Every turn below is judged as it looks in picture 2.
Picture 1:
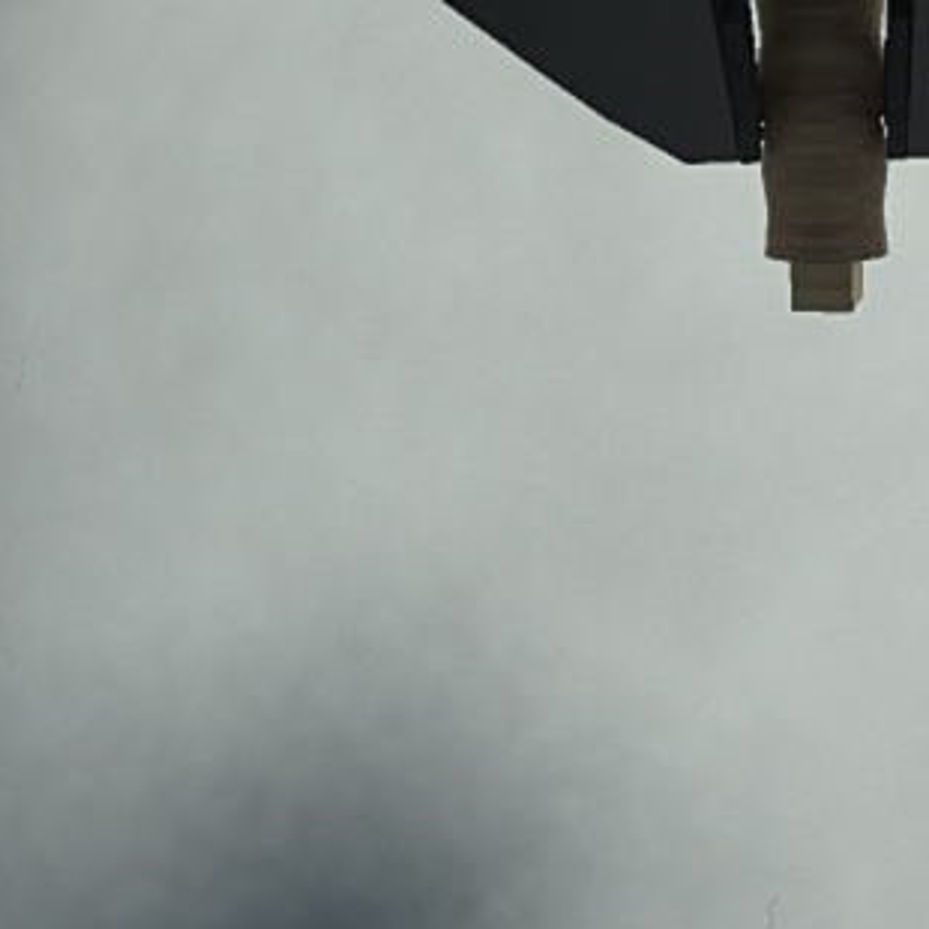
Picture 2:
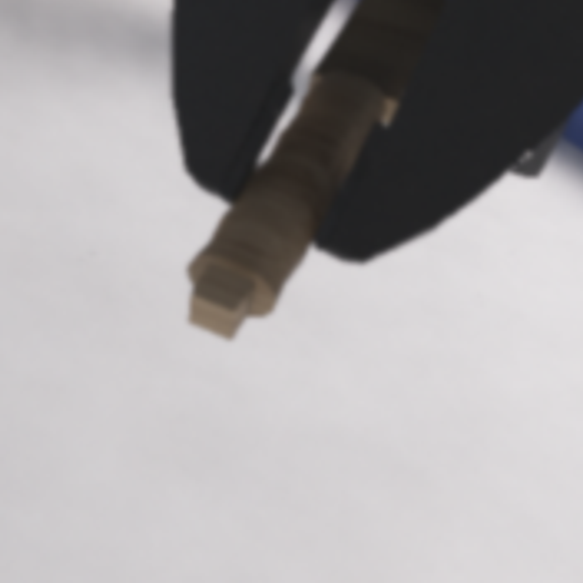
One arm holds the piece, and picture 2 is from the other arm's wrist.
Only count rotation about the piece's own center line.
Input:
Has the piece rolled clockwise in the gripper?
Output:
No
